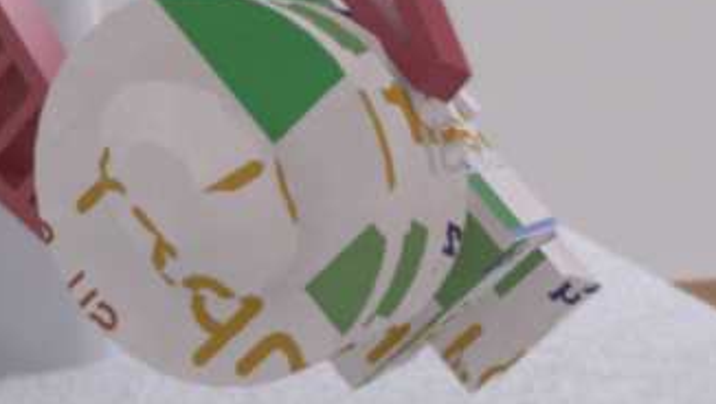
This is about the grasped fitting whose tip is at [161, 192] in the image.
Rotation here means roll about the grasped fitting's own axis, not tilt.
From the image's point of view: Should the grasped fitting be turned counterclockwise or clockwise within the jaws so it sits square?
counterclockwise
